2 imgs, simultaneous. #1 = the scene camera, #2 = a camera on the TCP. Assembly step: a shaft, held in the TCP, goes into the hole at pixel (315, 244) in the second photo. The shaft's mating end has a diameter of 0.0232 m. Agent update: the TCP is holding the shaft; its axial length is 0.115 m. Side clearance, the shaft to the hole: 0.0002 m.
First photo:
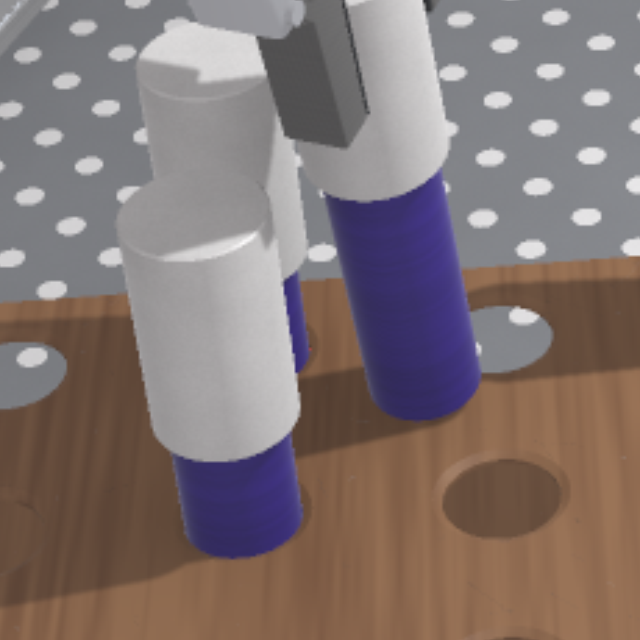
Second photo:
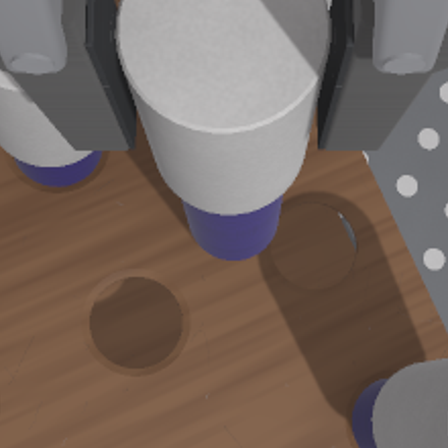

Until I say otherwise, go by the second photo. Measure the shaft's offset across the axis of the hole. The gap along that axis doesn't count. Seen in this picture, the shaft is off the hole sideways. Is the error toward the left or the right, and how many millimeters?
Toward the left, 21.9 mm
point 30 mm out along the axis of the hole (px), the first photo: (485, 218)
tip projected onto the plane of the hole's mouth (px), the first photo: (426, 391)
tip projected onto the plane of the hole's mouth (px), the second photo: (232, 219)
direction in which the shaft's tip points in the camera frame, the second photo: [0.00, 0.14, 0.99]
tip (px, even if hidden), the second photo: (233, 218)
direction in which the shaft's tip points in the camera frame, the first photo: [0.10, 0.72, 0.69]
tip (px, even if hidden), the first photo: (426, 385)
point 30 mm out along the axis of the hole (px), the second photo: (343, 220)
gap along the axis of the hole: 1.5 mm
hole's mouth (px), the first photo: (496, 333)
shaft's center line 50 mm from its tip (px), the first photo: (389, 211)

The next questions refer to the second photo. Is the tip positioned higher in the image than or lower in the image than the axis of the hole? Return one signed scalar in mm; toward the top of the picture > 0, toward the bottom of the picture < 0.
6.1

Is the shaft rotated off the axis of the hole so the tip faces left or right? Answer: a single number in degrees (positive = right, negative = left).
8

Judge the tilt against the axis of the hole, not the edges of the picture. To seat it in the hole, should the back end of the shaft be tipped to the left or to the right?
right
